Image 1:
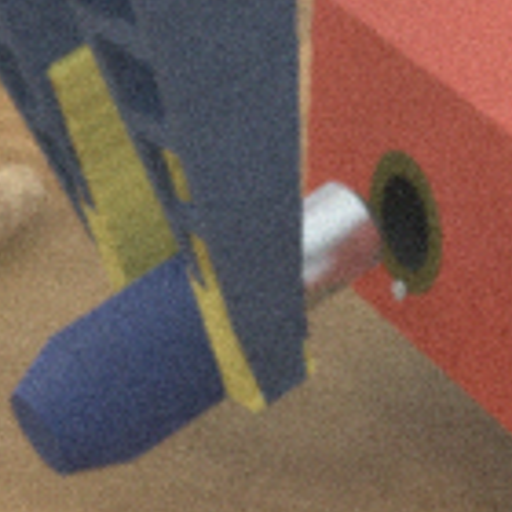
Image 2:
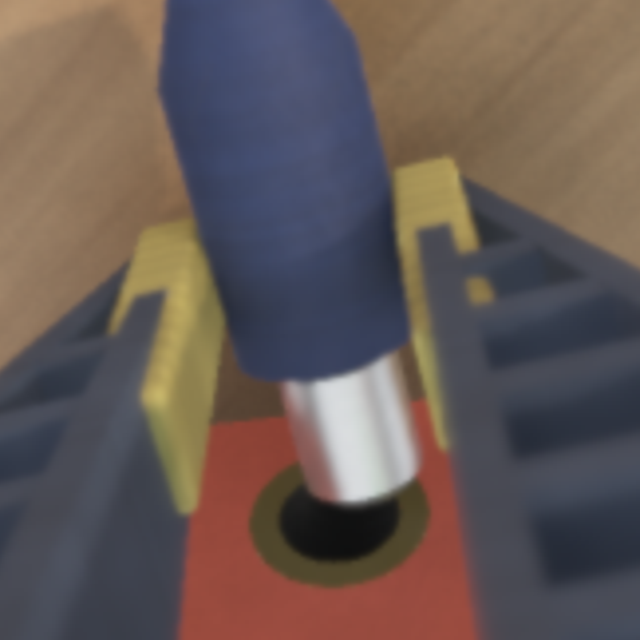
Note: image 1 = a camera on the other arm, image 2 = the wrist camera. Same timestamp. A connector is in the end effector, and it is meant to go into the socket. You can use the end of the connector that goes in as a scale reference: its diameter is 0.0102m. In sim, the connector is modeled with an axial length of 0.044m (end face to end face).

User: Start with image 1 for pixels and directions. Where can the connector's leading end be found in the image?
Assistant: x=363, y=217
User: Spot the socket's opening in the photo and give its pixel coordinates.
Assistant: x=405, y=222
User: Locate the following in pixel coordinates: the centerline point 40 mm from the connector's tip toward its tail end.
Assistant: x=71, y=413
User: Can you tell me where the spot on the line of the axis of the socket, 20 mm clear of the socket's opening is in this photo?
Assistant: x=243, y=259
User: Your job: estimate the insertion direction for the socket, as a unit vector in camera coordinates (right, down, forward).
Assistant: [0.88, -0.29, 0.37]
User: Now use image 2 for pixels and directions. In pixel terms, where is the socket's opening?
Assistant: x=339, y=516
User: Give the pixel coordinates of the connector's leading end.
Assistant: x=369, y=484
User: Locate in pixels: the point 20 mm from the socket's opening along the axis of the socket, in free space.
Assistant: x=314, y=343
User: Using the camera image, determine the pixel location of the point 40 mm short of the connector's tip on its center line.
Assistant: x=247, y=27
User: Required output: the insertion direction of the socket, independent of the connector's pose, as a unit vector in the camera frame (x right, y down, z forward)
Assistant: [0.09, 0.76, 0.64]
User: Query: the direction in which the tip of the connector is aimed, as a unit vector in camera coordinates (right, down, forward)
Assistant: [0.23, 0.90, 0.37]
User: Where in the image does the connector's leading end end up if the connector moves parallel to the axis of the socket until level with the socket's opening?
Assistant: x=372, y=512
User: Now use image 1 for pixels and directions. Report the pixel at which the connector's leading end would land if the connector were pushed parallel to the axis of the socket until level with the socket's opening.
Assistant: x=392, y=211
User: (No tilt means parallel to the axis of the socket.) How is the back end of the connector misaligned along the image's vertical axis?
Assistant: Tilted down
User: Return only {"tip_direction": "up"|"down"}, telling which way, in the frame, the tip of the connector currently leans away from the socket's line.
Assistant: {"tip_direction": "up"}
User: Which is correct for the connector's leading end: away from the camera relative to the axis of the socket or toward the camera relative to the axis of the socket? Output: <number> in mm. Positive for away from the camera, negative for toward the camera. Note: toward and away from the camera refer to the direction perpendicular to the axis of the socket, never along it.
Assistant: +2.5
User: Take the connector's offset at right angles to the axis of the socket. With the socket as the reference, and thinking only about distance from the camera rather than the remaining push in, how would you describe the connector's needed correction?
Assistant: Closer to the camera
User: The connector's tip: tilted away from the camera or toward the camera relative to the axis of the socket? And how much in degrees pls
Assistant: Toward, 3 degrees
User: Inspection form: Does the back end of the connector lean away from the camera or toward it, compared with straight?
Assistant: The back end leans 3° away from the camera.
